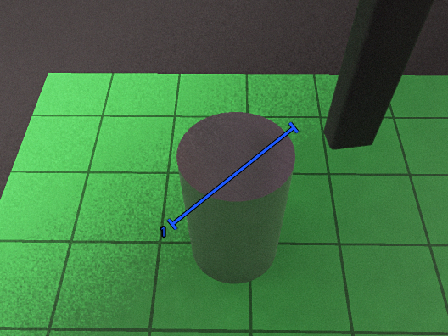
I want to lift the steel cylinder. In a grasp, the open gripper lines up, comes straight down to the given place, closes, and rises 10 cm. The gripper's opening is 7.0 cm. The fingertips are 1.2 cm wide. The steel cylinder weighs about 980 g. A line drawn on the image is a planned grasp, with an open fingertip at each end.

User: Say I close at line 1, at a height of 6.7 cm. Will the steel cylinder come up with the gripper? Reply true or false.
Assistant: true
